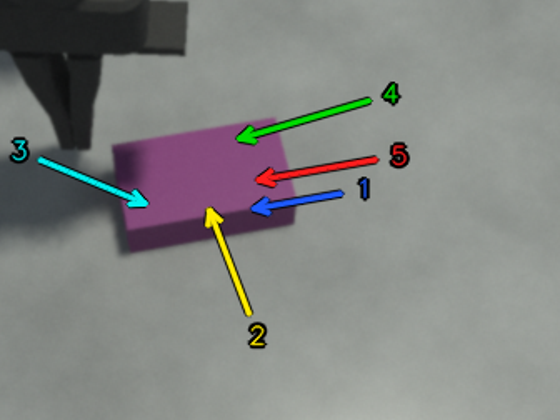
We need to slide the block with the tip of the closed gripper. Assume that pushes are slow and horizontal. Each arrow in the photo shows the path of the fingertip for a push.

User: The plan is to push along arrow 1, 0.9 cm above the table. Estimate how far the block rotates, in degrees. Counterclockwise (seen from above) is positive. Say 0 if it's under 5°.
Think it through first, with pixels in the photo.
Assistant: The push goes from [340, 193] to [254, 208].
In the photo, it goes mostly left.
The center of mass is at [203, 185].
The push's line passes below the center of mass.
Pushing left, below the center of mass, turns it clockwise.
Answer: -17
